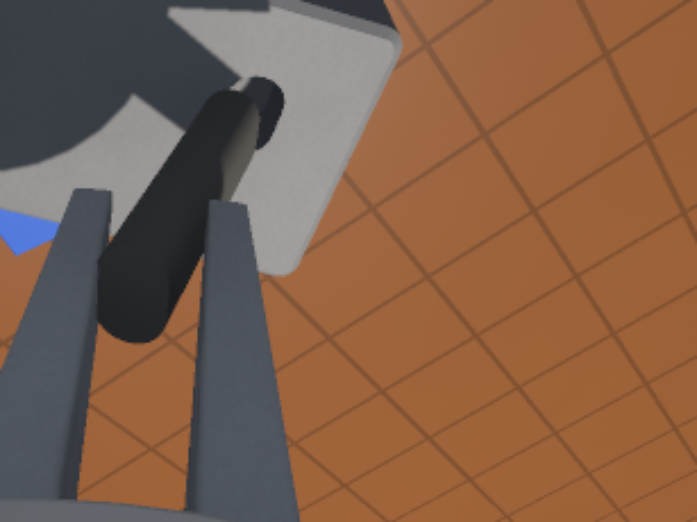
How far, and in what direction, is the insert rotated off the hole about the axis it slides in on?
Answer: 13 degrees counterclockwise
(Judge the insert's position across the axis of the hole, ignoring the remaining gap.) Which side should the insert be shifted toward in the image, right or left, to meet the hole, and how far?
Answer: Right, 4 mm
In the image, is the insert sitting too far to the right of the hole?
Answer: No
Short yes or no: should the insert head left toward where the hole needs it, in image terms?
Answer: No
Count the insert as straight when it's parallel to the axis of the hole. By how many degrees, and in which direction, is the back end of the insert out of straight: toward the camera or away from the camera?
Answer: 7°, toward the camera
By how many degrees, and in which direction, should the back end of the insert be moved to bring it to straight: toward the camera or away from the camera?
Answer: 7°, away from the camera
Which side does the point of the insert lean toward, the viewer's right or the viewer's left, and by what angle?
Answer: The viewer's right, 16°
